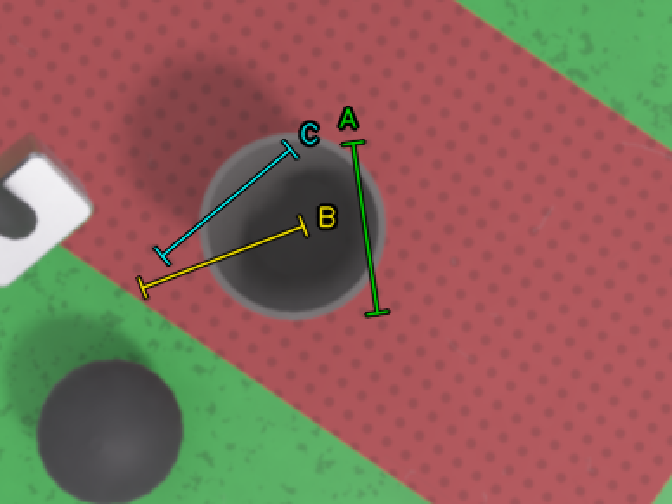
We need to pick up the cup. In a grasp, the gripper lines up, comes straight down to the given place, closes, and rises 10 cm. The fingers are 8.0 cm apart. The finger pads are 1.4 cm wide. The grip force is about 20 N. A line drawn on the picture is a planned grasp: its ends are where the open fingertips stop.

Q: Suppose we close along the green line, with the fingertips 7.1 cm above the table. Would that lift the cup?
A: No
